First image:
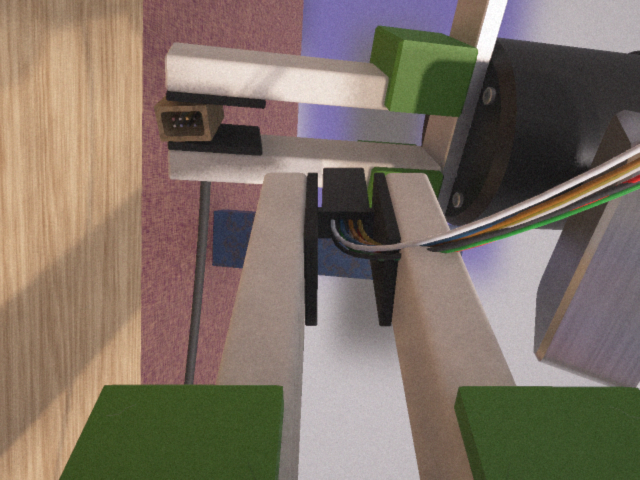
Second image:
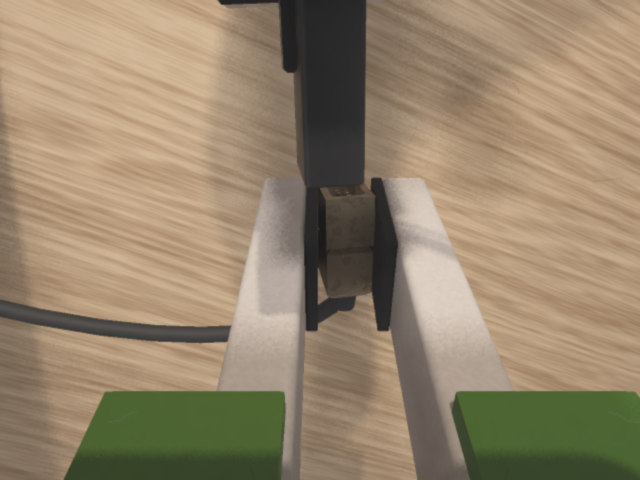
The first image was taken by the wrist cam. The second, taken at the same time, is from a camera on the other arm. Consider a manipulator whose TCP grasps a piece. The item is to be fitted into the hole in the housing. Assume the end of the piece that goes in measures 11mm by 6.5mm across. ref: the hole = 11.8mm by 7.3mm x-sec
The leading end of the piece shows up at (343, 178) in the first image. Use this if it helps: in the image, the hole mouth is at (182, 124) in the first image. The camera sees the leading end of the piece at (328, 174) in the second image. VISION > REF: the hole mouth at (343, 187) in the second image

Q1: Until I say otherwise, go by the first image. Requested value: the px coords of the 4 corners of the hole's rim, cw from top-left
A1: (160, 111), (201, 111), (205, 135), (165, 136)
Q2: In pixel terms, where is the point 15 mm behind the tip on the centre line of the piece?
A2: (344, 203)
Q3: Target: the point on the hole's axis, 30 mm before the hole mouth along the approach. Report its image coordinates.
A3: (151, 164)
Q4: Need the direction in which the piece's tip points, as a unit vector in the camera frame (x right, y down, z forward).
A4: [0.02, -0.53, 0.85]
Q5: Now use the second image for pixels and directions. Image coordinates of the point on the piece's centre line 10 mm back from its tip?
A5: (326, 85)
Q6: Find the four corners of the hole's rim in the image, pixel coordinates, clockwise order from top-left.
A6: (322, 181), (354, 179), (366, 194), (331, 196)
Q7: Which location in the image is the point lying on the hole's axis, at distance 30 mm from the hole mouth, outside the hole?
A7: (343, 38)
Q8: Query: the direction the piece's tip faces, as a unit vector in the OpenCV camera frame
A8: [0.03, 0.92, 0.38]
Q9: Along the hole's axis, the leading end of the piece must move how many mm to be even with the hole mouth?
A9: 16 mm
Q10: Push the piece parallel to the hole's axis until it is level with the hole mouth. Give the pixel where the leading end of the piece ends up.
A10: (330, 294)
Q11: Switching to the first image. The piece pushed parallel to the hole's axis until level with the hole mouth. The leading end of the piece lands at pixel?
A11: (341, 155)
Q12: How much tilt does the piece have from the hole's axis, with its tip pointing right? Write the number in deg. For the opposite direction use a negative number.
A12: 1
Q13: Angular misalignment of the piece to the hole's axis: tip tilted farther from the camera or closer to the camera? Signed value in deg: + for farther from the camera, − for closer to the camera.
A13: 0
